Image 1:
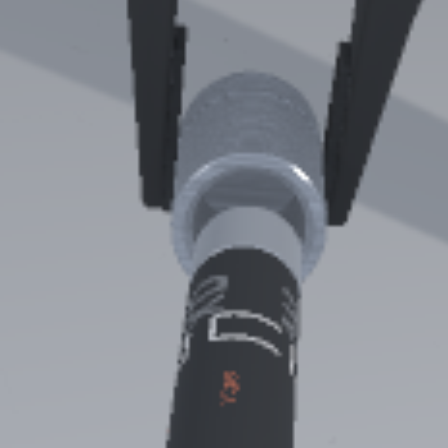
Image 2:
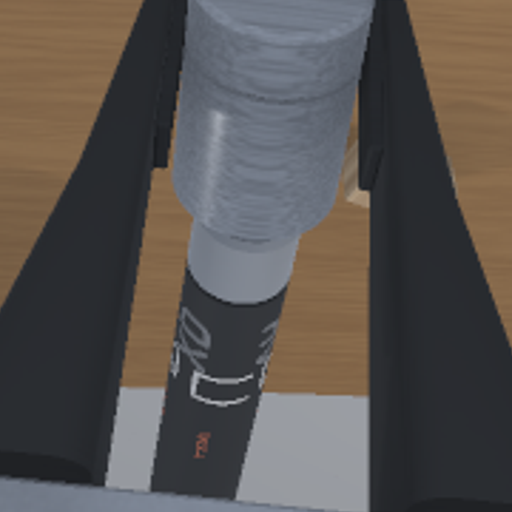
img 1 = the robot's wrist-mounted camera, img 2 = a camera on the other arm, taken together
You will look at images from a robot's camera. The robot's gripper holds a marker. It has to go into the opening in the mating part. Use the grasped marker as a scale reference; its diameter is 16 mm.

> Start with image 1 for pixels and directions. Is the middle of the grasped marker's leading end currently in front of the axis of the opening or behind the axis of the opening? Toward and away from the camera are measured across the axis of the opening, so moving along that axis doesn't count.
Behind
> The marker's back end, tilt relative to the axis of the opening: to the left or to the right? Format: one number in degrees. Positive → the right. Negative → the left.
-2
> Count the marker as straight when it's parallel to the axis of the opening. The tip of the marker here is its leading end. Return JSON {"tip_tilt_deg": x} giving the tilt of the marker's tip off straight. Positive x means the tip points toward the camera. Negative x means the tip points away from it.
{"tip_tilt_deg": 3}
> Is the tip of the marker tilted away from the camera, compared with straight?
No
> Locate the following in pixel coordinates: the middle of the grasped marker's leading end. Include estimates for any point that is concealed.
x=248, y=254
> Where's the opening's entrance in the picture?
x=248, y=231
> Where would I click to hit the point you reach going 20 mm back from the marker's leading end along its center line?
x=241, y=323
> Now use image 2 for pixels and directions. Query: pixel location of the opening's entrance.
x=254, y=182
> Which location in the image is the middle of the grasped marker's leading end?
x=251, y=205
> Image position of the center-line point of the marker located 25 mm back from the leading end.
x=229, y=313
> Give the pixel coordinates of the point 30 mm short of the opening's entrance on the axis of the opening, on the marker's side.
x=234, y=322
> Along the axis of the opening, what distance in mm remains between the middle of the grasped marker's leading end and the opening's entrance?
5.7 mm
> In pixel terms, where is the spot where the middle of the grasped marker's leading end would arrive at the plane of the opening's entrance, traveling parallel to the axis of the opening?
x=255, y=177
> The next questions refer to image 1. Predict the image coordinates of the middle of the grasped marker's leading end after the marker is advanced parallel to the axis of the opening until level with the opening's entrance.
x=248, y=238
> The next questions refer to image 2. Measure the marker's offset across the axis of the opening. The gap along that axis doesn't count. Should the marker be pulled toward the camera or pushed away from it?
pulled
